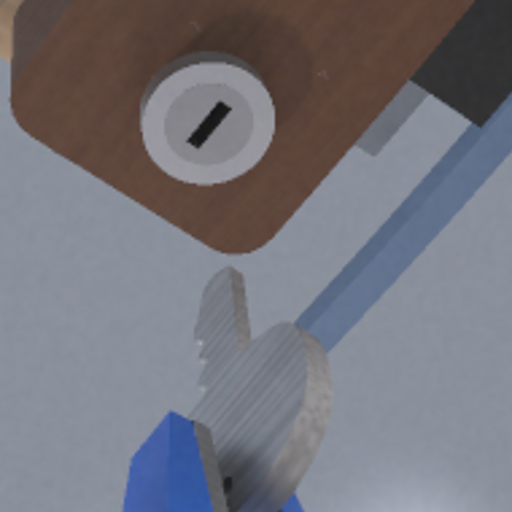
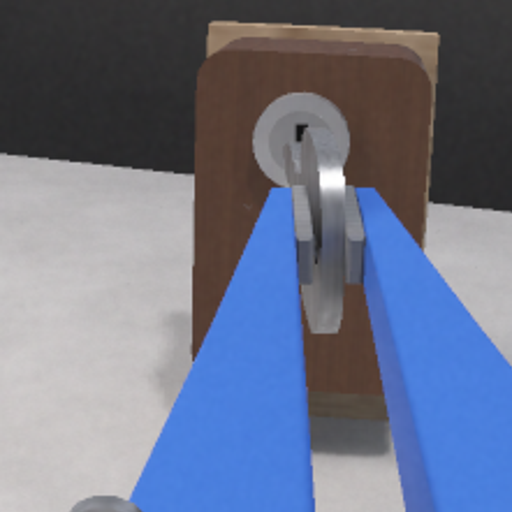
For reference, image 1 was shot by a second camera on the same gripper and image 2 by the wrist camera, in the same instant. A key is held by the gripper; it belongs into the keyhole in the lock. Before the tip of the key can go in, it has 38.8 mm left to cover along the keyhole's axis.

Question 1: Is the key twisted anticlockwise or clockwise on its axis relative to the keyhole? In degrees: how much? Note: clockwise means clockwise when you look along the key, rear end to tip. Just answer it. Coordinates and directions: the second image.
Anticlockwise, 2°
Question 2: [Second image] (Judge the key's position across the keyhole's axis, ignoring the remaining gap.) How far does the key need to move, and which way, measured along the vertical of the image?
6 mm toward the bottom
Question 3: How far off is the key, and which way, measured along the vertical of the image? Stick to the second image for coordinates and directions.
6 mm toward the top
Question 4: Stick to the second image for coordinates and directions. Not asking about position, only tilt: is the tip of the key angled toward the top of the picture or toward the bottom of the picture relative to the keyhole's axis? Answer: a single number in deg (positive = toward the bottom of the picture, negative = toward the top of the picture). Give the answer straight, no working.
-4
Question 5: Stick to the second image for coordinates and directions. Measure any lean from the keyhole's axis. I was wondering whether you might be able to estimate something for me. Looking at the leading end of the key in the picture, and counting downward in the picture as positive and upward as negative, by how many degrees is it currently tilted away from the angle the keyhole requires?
-4°
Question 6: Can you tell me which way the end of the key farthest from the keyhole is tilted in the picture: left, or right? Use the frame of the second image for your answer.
Right
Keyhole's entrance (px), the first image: (209, 124)
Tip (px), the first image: (216, 284)
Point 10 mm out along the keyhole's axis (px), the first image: (217, 153)
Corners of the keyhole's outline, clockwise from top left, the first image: (219, 100), (232, 108), (198, 149), (185, 141)
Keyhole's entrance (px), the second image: (300, 143)
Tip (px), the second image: (290, 150)
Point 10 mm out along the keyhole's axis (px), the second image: (297, 151)
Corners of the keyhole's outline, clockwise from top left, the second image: (295, 123), (307, 123), (306, 162), (294, 162)
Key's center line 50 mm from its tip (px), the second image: (326, 246)
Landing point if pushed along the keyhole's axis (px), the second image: (304, 116)
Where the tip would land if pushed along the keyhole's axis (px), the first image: (183, 151)
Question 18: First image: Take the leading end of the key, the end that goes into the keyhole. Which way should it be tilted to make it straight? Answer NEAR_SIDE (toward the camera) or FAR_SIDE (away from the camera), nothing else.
NEAR_SIDE
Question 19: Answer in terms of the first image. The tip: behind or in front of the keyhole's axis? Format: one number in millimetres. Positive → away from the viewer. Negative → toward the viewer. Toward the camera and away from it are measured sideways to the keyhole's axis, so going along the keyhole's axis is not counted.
+3
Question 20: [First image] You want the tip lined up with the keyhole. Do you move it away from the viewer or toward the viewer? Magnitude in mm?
Toward, 3 mm
